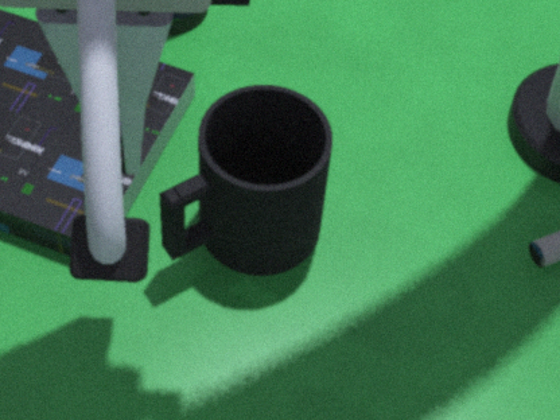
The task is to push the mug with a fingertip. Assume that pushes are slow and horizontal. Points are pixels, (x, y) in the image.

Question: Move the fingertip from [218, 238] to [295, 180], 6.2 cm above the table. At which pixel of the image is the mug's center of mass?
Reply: [253, 192]

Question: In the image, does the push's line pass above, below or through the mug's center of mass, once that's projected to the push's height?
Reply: Below it

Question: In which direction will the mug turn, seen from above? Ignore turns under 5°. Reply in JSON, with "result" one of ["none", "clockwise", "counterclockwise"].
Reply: {"result": "counterclockwise"}
